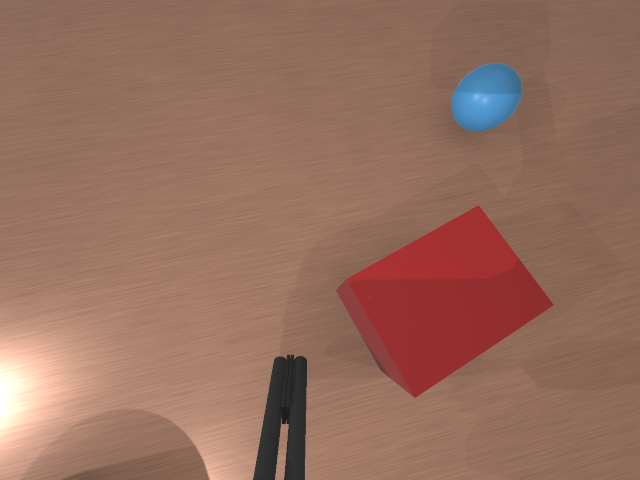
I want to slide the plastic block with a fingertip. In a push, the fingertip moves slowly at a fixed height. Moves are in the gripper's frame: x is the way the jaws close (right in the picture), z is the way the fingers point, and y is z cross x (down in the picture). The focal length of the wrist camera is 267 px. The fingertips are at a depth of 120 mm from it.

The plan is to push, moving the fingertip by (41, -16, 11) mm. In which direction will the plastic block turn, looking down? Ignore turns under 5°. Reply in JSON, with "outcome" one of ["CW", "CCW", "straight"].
{"outcome": "straight"}

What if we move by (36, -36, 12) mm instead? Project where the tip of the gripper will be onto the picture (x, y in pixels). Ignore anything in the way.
(369, 278)

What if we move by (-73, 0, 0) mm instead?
(125, 365)

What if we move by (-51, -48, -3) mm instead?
(150, 270)

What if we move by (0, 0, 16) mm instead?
(293, 338)

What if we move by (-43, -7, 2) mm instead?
(193, 348)
